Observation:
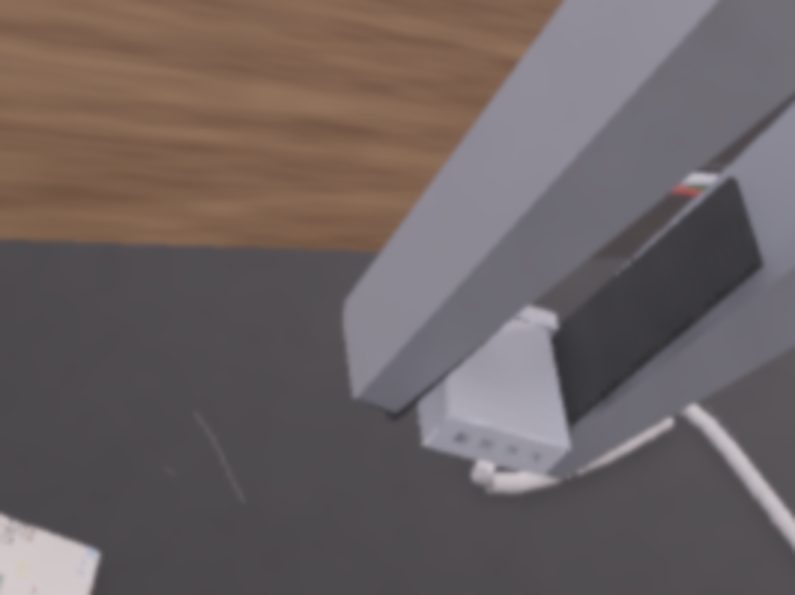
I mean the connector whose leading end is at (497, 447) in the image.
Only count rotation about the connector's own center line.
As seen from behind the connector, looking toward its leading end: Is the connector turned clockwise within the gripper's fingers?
Yes

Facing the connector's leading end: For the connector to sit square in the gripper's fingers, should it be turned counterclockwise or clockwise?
Clockwise

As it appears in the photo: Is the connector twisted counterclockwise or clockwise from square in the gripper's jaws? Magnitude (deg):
Counterclockwise, 9.4 degrees
